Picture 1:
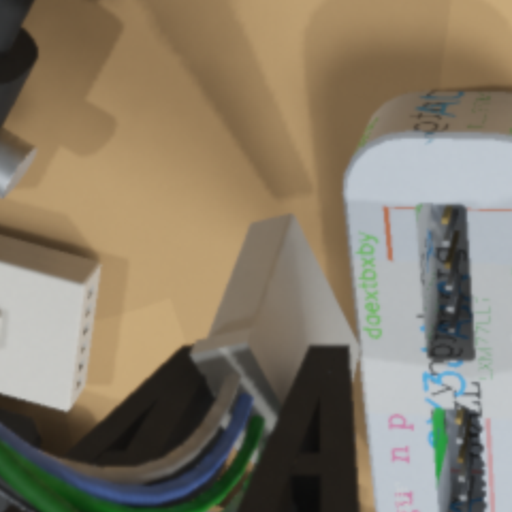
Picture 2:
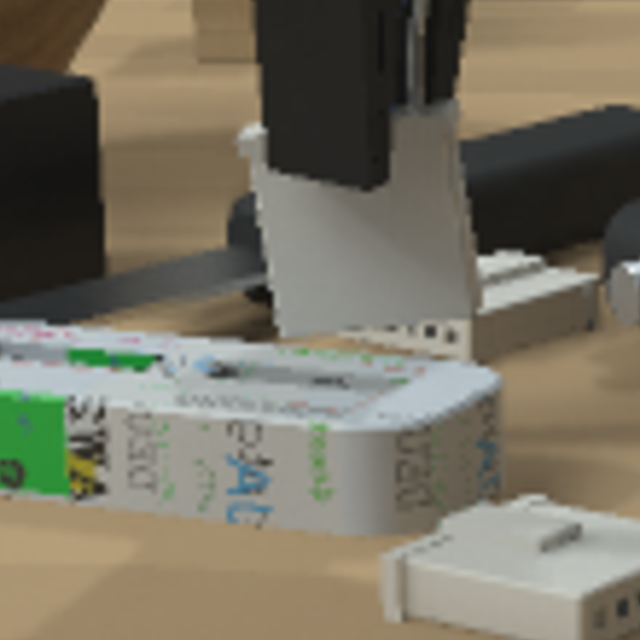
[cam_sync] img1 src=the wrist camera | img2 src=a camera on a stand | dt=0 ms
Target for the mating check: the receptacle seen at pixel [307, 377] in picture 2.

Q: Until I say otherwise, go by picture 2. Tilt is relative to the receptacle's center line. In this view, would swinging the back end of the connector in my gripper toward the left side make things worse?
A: Yes

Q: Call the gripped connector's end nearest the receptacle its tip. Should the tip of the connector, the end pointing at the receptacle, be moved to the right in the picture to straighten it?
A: No

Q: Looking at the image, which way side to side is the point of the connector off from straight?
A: Right

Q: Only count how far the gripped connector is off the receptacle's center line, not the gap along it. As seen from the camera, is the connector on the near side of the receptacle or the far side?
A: far

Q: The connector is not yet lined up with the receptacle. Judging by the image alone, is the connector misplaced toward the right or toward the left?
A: Toward the right

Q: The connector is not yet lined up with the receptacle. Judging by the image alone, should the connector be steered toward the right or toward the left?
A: Toward the left
